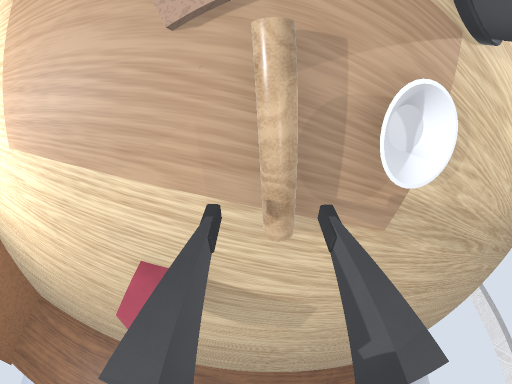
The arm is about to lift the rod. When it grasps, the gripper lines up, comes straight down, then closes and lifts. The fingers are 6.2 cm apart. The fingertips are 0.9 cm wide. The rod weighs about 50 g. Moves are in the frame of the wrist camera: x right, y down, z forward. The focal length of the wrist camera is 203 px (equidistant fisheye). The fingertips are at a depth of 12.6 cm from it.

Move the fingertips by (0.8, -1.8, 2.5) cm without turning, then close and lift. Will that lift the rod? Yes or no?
Yes
